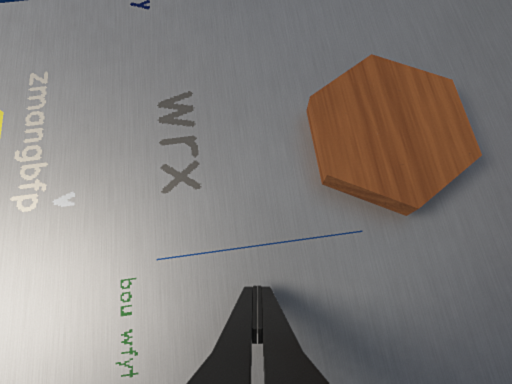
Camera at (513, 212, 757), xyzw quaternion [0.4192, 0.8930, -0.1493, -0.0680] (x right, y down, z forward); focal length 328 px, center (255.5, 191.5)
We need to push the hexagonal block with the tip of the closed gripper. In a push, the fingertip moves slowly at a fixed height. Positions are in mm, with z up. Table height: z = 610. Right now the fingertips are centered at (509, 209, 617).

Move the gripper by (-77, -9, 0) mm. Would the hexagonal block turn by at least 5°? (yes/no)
yes

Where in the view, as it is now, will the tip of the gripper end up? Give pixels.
(346, 147)

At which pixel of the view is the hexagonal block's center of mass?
(388, 131)
